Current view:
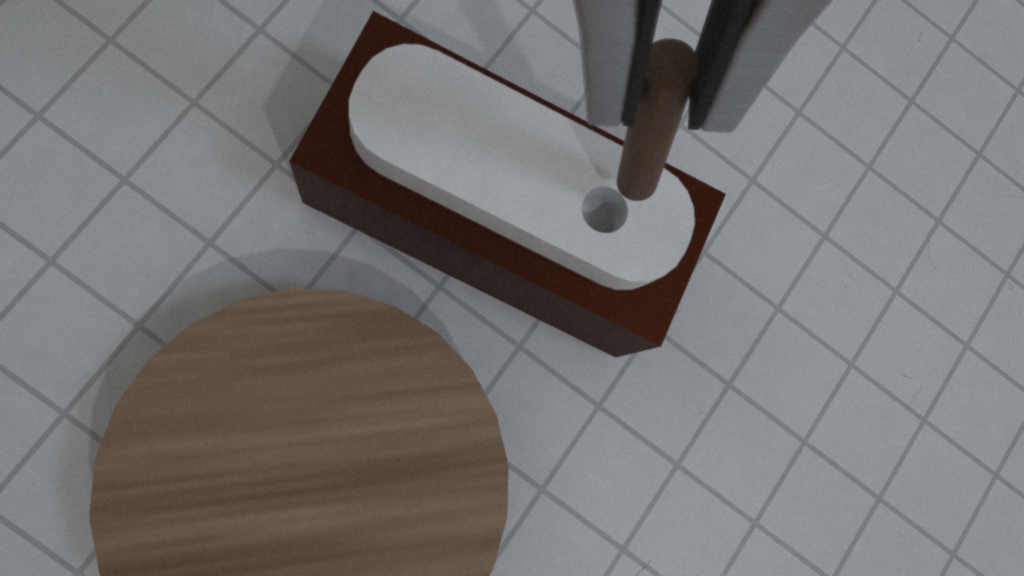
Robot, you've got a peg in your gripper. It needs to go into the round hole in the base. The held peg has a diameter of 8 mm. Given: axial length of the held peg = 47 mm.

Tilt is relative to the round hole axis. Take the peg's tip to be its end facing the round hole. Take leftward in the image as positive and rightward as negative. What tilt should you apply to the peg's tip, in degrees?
12°

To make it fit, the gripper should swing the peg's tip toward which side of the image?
Left

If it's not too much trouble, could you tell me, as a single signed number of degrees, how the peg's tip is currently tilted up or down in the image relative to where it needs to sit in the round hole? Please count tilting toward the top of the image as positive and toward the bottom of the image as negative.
-4°

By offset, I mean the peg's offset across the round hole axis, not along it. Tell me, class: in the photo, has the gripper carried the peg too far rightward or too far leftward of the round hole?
It has carried it too far rightward.

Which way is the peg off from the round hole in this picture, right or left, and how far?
Right, 4 mm

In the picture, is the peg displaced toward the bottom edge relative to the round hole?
No

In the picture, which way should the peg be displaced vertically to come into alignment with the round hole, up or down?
Down
